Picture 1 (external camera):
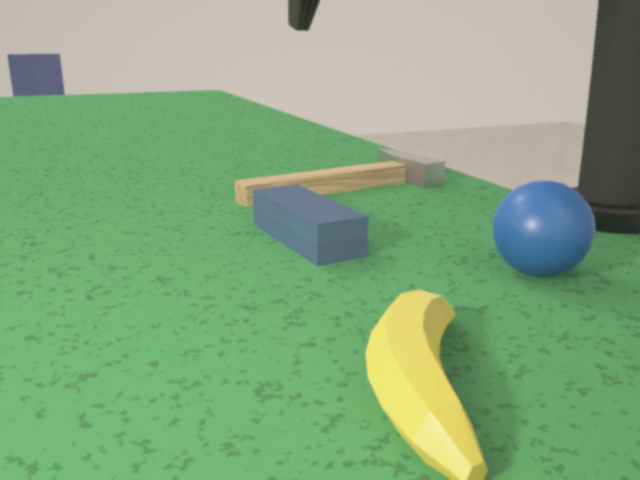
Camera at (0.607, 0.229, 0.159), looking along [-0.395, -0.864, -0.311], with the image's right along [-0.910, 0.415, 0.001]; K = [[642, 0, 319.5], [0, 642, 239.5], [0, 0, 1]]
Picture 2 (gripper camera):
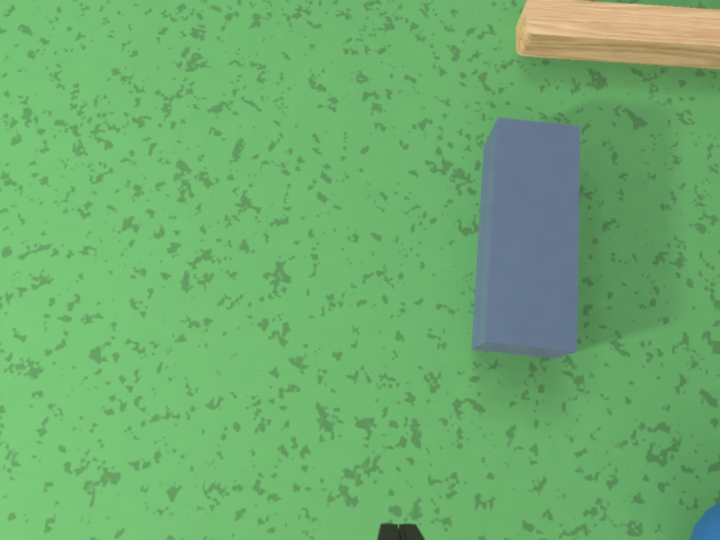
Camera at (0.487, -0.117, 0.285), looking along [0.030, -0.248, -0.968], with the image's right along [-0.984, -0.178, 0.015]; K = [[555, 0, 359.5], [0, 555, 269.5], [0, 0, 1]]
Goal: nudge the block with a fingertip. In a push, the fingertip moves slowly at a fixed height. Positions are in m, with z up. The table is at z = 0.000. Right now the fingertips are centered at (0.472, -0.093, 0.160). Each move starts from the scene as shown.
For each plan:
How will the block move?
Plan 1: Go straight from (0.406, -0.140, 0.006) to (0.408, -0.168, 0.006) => It slides along with almost no turn.
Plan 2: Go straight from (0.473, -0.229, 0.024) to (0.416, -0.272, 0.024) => It slides, and turns clockwise by about 20° (seen from above).
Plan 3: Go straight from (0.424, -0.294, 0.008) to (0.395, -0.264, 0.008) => It slides, and turns clockwise by about 20° (seen from above).
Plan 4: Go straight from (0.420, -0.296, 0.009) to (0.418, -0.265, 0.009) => It slides along with almost no turn.
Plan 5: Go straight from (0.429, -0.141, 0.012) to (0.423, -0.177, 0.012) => It slides along with almost no turn.
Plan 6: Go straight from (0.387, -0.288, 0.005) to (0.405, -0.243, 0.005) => It slides, and turns counterclockwise by about 10° (seen from above).
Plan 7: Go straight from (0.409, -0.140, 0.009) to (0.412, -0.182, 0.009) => It slides along with almost no turn.
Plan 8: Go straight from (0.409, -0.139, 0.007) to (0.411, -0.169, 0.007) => It slides along with almost no turn.
